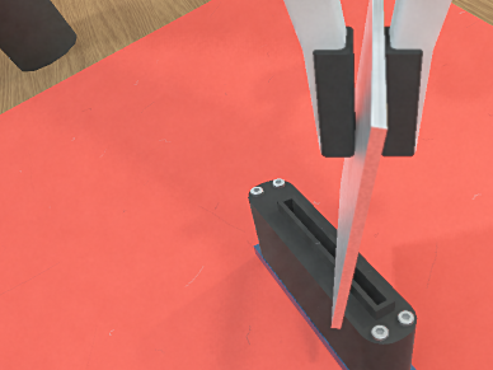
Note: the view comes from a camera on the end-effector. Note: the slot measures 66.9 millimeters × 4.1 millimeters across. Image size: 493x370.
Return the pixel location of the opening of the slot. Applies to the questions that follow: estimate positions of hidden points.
[329, 245]

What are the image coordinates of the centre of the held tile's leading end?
[340, 247]

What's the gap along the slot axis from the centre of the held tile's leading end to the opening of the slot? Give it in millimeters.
5.5 mm

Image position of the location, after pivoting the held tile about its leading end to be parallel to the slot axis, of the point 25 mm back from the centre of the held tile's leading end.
[336, 188]

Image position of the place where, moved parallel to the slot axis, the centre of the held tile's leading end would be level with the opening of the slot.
[341, 259]

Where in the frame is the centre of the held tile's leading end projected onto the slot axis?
[328, 234]

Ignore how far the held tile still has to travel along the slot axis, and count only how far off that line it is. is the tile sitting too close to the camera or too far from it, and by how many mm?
too close to the camera, 7.5 mm

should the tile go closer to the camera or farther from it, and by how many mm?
farther from the camera, 7.5 mm

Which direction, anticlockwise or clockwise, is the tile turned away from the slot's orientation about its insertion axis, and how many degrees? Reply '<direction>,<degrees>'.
clockwise,34

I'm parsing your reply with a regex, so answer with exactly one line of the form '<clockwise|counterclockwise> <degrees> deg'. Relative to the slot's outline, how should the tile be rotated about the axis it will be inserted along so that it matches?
counterclockwise 34 deg

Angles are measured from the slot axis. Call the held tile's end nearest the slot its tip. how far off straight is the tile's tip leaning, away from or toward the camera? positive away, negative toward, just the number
+7°

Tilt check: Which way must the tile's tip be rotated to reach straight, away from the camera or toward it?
The tip must be rotated 7° toward the camera.

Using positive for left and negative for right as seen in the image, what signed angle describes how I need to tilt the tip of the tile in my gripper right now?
-9°

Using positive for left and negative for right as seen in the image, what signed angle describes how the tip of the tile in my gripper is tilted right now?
9°
